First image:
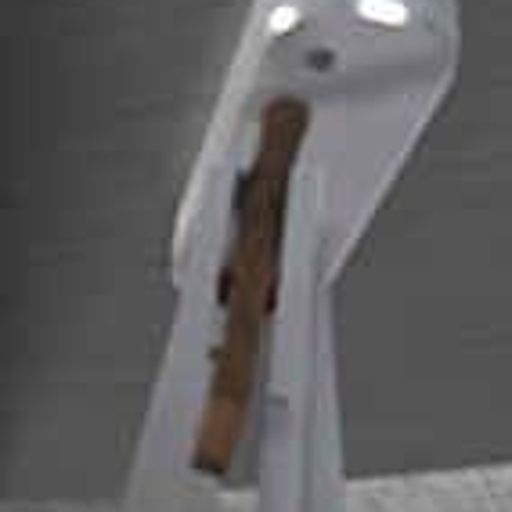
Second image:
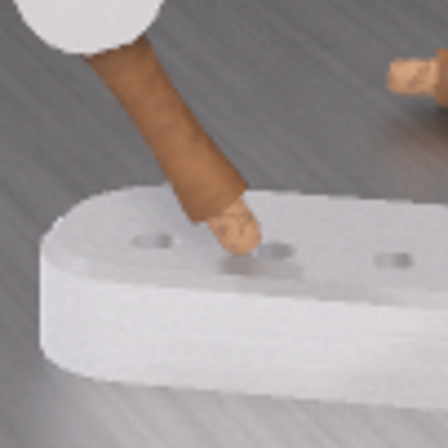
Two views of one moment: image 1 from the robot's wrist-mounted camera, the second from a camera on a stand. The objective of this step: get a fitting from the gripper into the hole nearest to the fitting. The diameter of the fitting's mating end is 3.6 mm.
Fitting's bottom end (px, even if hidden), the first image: [287, 106]
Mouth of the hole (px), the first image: [297, 111]
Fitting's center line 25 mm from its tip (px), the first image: [267, 198]
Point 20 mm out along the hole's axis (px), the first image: [288, 257]
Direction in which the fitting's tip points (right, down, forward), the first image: [0.00, -0.36, 0.93]
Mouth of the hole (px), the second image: [273, 250]
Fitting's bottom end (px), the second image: [248, 246]
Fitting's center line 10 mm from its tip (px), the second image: [184, 150]
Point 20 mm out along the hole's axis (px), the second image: [272, 20]
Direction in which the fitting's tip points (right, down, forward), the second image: [0.52, 0.82, 0.23]
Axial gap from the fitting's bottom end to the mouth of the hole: 0.8 mm
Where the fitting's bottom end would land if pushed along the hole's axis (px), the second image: [248, 255]
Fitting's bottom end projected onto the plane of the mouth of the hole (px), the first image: [287, 100]
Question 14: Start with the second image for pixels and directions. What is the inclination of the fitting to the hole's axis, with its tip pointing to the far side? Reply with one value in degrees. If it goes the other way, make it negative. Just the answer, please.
1.7
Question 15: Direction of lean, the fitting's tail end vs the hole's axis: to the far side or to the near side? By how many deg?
1.7° to the near side
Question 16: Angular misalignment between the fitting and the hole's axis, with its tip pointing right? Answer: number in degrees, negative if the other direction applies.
31.6
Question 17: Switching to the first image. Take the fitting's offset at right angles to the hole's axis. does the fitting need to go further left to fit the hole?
no
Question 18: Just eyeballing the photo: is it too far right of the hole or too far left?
It's too far left.
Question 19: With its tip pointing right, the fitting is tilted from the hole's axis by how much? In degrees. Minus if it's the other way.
2.8
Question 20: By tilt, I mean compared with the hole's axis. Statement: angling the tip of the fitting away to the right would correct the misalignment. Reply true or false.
false
